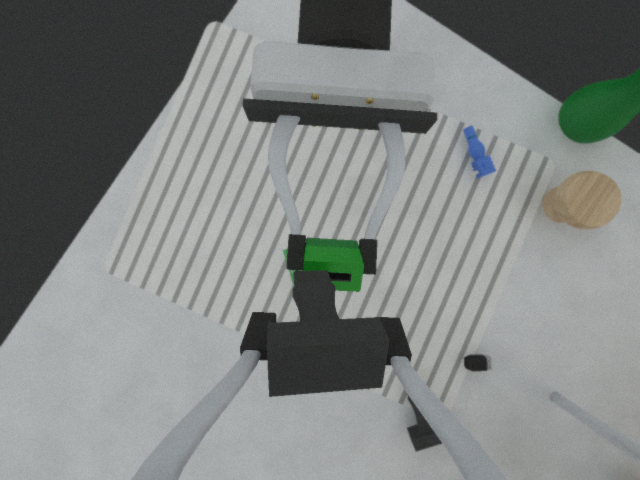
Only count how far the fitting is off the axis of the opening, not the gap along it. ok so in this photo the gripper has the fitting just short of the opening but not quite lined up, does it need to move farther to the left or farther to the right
farther to the right

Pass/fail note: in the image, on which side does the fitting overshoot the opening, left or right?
Left

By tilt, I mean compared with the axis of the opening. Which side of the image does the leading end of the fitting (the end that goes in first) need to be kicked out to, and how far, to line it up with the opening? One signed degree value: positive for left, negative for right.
-7°

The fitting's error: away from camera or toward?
Toward the camera.
